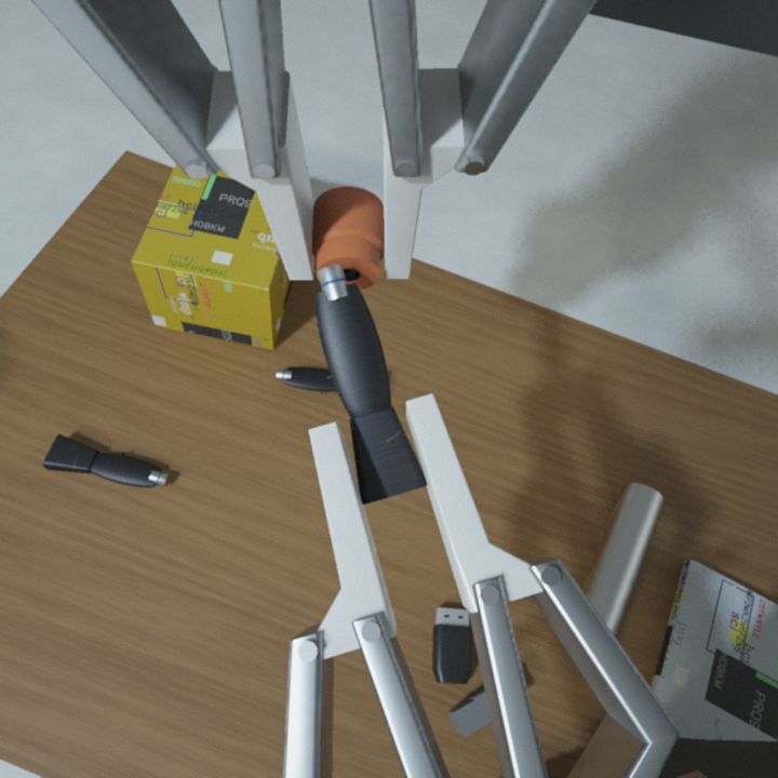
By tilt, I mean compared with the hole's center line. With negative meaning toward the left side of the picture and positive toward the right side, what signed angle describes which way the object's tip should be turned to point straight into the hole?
+17°
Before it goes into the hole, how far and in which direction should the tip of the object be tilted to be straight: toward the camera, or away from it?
23° away from the camera
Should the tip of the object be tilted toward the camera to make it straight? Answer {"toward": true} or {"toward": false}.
{"toward": false}
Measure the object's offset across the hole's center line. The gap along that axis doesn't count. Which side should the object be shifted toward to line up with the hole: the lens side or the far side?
the far side
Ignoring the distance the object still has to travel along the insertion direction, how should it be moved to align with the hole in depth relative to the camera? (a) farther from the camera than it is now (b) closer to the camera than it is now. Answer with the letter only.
a
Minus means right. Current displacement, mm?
5.3 mm
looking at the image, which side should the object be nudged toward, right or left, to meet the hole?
right
